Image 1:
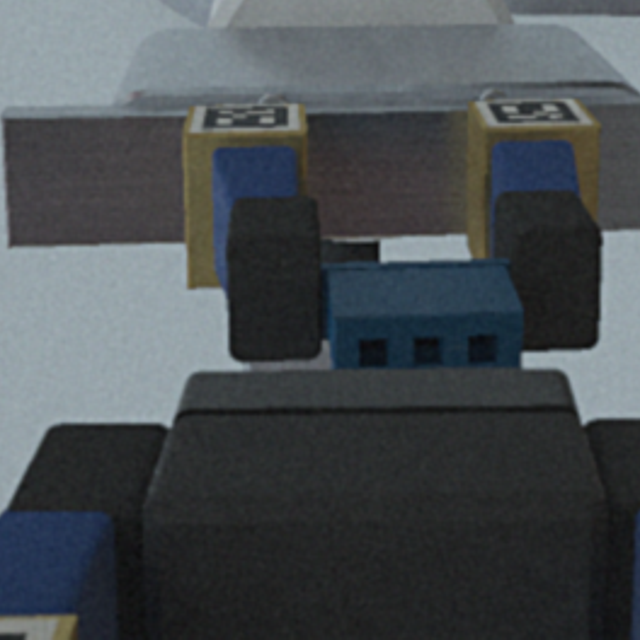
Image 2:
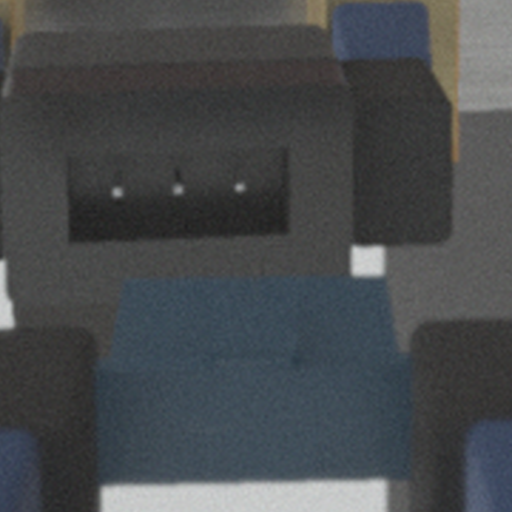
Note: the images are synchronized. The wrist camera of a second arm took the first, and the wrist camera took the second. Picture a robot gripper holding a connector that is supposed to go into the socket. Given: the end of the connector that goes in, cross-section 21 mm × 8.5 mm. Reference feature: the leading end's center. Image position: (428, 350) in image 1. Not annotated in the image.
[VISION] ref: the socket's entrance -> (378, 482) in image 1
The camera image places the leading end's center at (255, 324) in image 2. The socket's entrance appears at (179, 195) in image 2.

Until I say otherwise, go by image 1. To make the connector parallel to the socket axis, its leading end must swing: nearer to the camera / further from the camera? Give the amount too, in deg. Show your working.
Leading end at (428, 350)
10 mm back along its center line: (420, 316)
If it were straight, that would be at (426, 317)
The difference has a component of 0.9 px nearer to the camera
At about 8.09 px/mm, that's 0.9 / 8.09 = 0.1 mm
Its tail end leans asin(0.1 / 10) = 1° that way, so its leading end points further from the camera
Final answer: nearer, 1°
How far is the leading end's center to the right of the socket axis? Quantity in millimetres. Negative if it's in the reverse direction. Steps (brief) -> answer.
Leading end at (428, 350), socket at (378, 482)
Gap along the axis ≈ 29.8 mm
Pushed straight in, it lands at (438, 480)
Its miss has a component of 59.8 px to the right
Scale that way ≈ 11.15 px/mm
Offset = 59.8 / 11.15 = 5.4 mm
Final answer: +5.4
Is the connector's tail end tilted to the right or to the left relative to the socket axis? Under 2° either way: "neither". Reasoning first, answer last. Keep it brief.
Leading end at (428, 350)
10 mm back along its center line: (420, 316)
If it were straight, that would be at (426, 317)
The difference has a component of 6.1 px to the left
At about 8.59 px/mm, that's 6.1 / 8.59 = 0.7 mm
Its tail end leans asin(0.7 / 10) = 4° that way, so its leading end points to the right
Final answer: left
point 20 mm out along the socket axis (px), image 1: (379, 389)
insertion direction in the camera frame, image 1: [0.04, 0.20, -0.98]
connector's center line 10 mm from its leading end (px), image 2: (255, 382)
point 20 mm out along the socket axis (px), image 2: (185, 277)
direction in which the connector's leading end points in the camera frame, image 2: [-0.05, -0.21, 0.98]
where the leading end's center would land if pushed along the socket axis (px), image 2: (234, 194)
